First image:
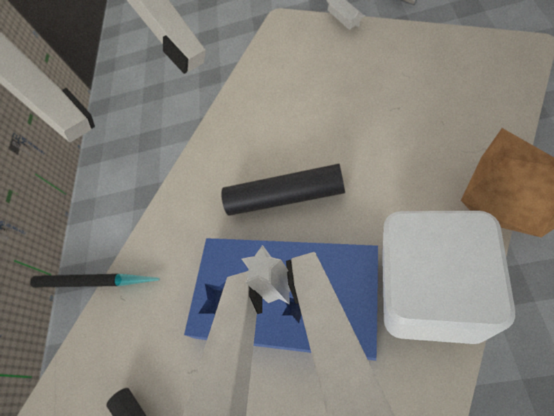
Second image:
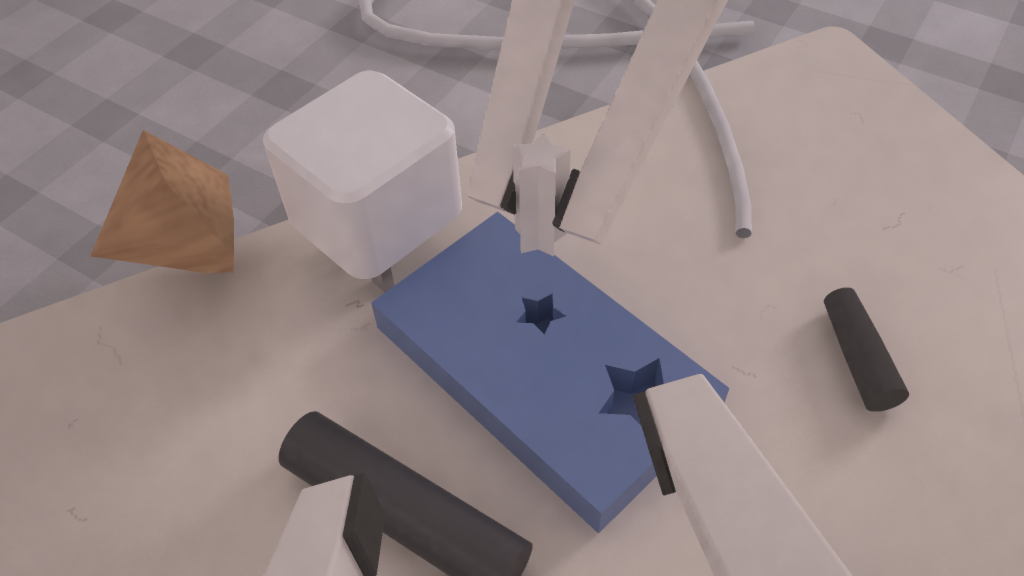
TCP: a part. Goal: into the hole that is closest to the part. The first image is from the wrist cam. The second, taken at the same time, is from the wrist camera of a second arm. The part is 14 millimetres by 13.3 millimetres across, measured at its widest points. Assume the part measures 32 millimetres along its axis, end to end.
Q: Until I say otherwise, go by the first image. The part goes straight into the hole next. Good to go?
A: No. Twist the part 20 degrees clockwise, as seen from its upper end. Then push it straight in.
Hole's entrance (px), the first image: [295, 306]
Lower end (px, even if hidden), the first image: [280, 289]
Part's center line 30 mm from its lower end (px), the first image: [260, 266]
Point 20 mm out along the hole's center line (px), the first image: [287, 297]
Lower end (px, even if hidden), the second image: [540, 239]
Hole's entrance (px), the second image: [540, 312]
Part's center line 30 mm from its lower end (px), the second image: [540, 156]
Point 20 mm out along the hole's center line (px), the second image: [540, 269]
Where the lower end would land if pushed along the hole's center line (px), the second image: [539, 312]
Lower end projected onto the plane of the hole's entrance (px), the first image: [295, 306]

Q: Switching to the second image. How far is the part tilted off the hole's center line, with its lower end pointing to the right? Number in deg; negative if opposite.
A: 0

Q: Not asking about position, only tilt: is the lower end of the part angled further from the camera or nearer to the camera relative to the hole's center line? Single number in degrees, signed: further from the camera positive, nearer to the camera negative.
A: 0
